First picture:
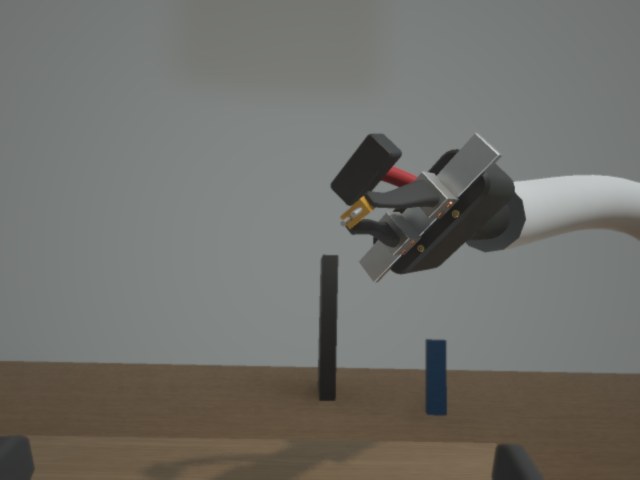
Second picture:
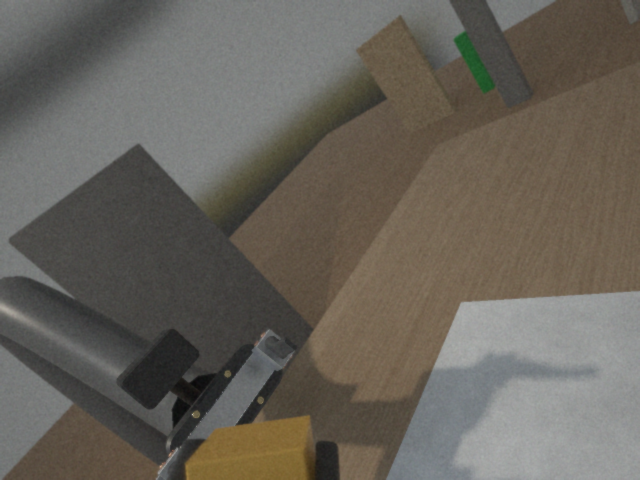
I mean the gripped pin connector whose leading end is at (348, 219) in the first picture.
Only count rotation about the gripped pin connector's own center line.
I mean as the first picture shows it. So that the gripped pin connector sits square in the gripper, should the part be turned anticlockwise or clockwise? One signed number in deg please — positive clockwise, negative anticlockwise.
-9
